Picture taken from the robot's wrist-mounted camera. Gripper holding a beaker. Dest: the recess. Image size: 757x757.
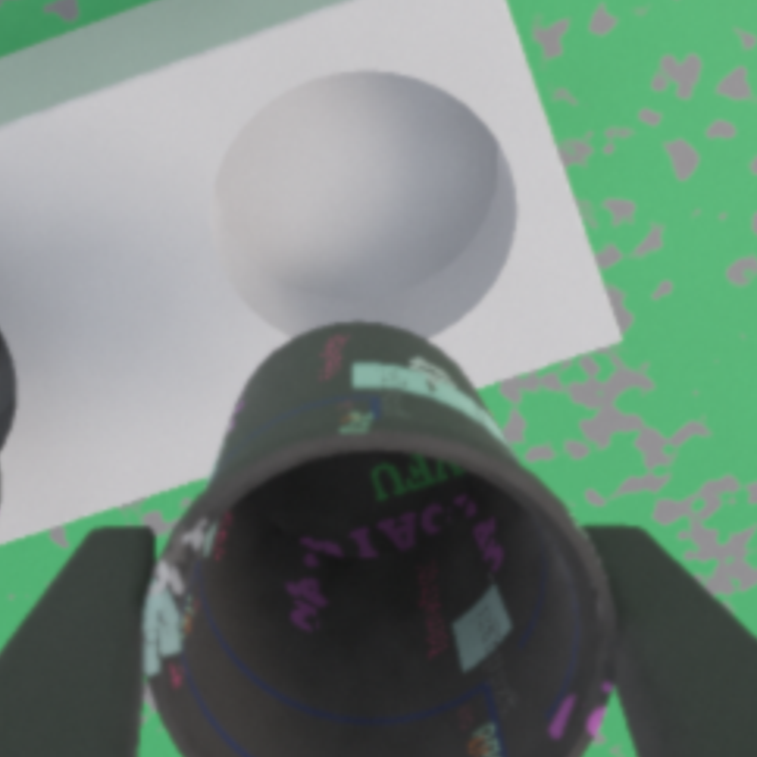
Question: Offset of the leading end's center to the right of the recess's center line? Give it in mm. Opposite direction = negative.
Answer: -4.2
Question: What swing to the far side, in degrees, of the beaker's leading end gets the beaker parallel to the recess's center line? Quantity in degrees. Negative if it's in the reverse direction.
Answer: -5
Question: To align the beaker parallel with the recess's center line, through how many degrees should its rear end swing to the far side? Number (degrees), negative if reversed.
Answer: 5
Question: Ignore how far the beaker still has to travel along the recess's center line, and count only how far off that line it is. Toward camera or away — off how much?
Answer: 13.9 mm away from the camera.
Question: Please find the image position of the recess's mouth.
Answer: [363, 216]
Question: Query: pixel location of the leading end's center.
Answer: [358, 442]
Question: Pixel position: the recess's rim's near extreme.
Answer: [342, 72]
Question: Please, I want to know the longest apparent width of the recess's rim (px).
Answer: 306
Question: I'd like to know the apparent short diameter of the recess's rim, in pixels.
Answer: 280
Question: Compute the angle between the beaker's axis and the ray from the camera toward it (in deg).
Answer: 26
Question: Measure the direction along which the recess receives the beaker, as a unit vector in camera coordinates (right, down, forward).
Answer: [0.02, -0.29, 0.96]
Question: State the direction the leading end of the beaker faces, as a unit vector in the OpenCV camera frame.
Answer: [0.05, -0.20, 0.98]
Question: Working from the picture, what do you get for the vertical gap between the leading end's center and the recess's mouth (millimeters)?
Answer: 23.7
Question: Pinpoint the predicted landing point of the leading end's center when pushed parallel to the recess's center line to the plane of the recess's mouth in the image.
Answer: [344, 331]
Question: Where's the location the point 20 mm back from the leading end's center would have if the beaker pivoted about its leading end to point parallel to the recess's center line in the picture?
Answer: [374, 566]
